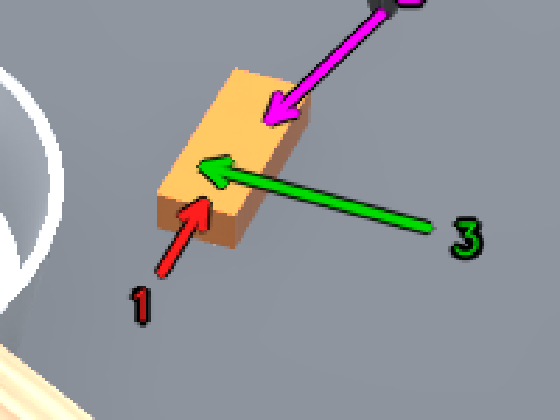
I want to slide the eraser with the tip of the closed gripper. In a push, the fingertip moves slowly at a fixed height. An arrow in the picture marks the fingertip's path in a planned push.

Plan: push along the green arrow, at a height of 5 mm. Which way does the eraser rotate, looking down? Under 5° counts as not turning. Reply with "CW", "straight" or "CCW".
CW
